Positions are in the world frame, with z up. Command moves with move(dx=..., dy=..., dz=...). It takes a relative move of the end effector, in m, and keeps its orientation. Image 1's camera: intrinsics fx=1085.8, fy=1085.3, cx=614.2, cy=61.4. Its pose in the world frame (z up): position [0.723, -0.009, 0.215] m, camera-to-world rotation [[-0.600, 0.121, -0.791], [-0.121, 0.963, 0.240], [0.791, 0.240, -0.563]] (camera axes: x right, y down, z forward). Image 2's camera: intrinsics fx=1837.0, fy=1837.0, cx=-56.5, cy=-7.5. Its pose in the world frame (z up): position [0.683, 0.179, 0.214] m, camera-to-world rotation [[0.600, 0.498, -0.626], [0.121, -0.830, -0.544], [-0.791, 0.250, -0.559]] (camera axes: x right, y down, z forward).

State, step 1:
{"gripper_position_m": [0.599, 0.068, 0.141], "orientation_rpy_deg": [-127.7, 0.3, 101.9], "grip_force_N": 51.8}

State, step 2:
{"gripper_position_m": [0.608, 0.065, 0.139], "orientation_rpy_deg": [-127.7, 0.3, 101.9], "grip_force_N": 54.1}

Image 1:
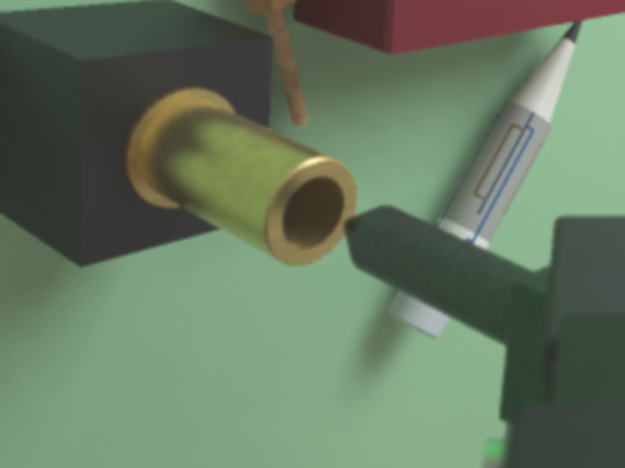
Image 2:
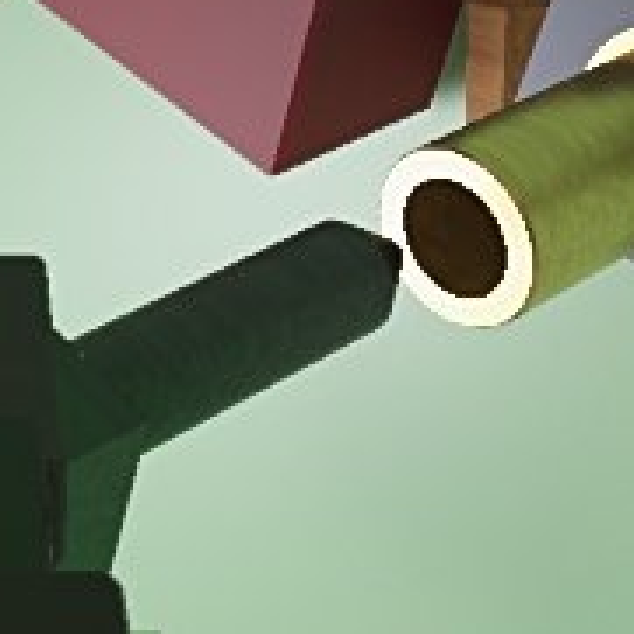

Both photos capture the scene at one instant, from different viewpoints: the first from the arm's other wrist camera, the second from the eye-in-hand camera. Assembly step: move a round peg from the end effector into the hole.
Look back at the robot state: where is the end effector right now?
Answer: [0.608, 0.065, 0.139]
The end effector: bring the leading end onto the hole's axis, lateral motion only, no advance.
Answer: move(dx=0.002, dy=0.000, dz=0.000)
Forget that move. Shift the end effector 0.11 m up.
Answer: move(dx=0.000, dy=0.000, dz=0.110)
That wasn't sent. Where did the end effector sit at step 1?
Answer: [0.599, 0.068, 0.141]
